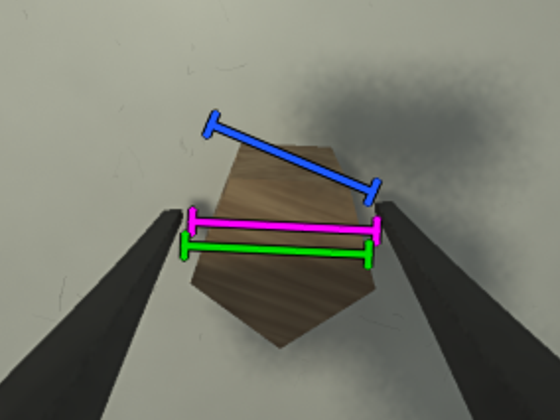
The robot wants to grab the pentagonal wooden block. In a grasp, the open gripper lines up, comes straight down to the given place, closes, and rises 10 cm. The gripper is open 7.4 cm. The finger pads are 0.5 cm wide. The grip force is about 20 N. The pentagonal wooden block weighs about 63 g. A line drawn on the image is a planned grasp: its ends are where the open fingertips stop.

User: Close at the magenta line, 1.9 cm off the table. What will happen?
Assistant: It's held firmly, and lifts cleanly.
